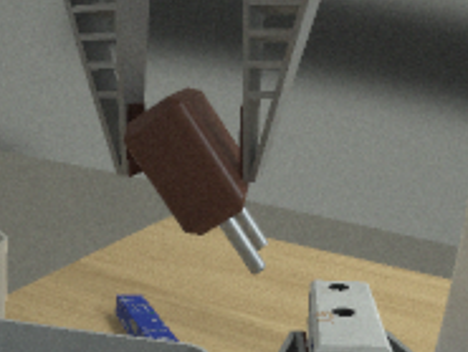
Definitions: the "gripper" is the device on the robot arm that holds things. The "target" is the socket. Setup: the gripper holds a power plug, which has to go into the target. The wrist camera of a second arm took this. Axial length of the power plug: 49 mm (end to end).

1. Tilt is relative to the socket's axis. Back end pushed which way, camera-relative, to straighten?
Away from the camera.
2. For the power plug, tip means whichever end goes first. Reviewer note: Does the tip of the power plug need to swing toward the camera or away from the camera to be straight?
The tip needs to swing 4.9° toward the camera.
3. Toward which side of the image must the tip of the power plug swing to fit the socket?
Left
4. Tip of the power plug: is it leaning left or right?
Right.
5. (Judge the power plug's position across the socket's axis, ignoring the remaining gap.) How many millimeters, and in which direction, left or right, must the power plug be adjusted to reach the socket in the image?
21.5 mm, right
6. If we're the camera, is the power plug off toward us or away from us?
away from us
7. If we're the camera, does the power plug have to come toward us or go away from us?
toward us
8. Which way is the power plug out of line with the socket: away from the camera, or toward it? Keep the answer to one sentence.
It is out of line away from the camera.
